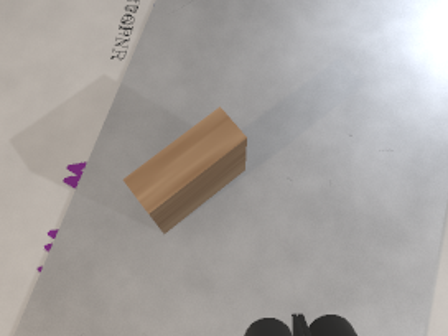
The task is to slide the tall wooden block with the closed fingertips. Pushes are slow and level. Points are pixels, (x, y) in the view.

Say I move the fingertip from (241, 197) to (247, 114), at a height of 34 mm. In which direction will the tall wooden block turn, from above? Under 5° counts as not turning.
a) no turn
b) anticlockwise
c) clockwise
b
